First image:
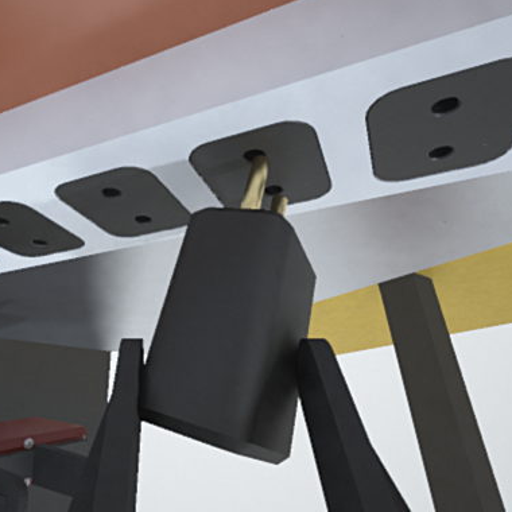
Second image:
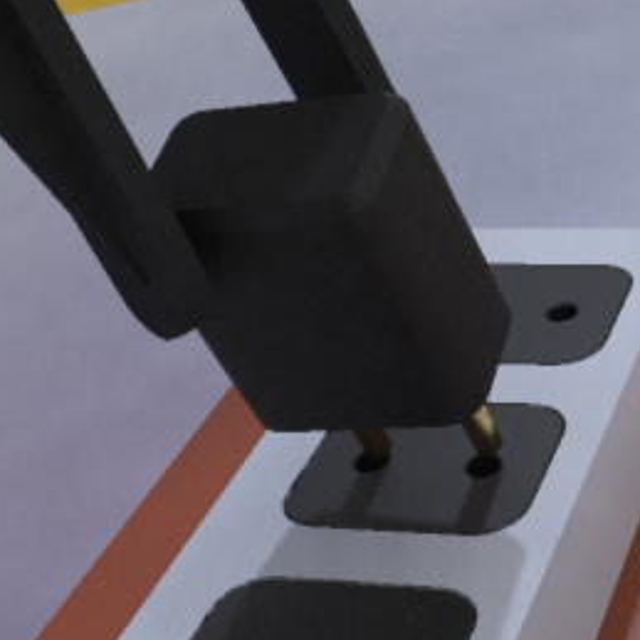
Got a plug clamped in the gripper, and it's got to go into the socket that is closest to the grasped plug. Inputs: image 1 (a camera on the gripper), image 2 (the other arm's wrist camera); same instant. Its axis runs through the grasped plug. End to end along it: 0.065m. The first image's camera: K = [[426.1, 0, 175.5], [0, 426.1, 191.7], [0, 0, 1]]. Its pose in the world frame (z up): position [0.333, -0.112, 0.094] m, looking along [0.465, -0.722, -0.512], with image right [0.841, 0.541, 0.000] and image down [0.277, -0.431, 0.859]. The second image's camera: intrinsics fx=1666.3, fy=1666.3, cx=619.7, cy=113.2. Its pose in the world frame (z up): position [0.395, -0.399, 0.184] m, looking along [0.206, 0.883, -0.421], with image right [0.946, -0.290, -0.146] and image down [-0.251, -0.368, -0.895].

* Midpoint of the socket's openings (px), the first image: (263, 174)
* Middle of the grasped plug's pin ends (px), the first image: (271, 179)
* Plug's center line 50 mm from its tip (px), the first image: (229, 369)
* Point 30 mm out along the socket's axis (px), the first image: (277, 280)
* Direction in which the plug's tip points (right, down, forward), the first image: [0.29, -0.85, 0.45]
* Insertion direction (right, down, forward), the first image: [0.00, -0.86, 0.51]
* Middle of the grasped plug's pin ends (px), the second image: (434, 448)
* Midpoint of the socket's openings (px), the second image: (426, 462)
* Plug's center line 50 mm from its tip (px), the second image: (305, 228)
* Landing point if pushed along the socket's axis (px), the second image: (436, 456)
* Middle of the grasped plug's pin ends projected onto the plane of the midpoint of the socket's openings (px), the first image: (271, 175)

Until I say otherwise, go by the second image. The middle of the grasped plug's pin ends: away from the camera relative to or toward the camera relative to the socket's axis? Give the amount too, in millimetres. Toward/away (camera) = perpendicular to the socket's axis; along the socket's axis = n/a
Away, 1 mm

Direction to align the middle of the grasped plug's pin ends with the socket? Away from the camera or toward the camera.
Toward

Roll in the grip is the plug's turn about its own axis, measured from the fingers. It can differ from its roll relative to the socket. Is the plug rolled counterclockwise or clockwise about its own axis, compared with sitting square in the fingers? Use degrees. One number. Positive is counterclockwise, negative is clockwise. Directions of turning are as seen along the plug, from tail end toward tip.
26

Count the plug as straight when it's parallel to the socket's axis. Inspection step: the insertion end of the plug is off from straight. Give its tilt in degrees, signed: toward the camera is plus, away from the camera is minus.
-12°

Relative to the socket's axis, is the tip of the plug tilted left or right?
Right

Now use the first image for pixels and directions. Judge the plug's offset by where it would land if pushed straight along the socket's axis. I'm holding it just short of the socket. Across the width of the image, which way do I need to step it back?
To the left.

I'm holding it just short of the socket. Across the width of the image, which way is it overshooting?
To the right.
